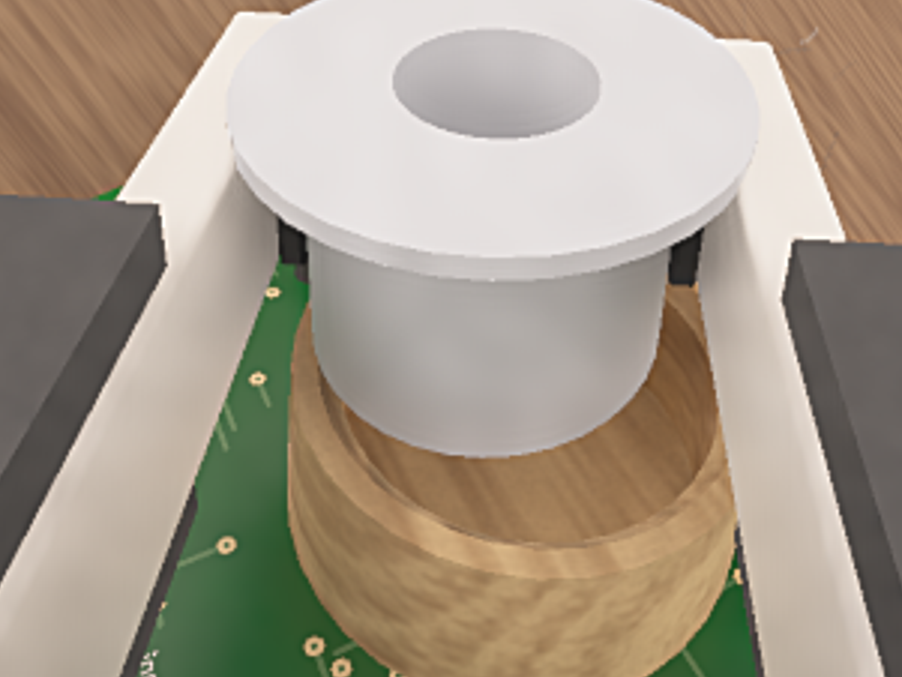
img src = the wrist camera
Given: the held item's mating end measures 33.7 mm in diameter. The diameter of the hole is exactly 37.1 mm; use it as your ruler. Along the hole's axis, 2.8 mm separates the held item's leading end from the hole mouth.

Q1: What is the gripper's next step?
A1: Swing the held item's back end 4° to the right, pivoting on its leading end. Shift the held item 0.50 cm to the right and 0.17 cm nearer to the camera. Then guide it straight in.
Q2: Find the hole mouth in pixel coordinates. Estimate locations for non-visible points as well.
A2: [533, 350]
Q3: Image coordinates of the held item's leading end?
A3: [487, 308]
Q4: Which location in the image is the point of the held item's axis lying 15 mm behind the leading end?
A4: [493, 183]
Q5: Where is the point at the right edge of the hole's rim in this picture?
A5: [721, 378]
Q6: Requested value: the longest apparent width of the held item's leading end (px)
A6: 346 px
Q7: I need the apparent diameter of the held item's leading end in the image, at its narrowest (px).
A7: 256 px
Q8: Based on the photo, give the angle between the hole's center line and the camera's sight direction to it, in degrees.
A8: 46°
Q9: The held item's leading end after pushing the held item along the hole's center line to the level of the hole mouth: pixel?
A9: [484, 329]
